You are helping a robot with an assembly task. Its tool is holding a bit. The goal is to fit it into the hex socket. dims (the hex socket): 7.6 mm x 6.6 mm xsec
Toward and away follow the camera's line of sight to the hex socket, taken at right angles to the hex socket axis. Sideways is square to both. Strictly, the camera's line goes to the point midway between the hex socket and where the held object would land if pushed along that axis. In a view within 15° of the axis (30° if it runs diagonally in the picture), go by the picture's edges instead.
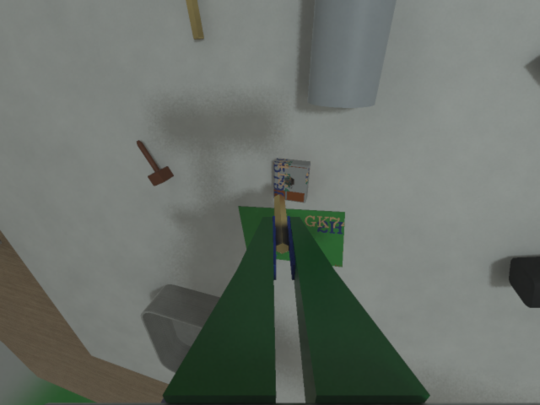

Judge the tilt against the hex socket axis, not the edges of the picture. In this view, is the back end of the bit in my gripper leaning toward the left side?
No
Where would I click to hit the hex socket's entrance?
(289, 181)
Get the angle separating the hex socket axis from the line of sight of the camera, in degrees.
28
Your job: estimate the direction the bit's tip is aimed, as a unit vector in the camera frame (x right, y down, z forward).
[0.00, -0.52, 0.86]
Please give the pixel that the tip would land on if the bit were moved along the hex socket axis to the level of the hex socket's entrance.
(288, 182)
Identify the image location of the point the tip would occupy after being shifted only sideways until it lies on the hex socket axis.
(280, 198)
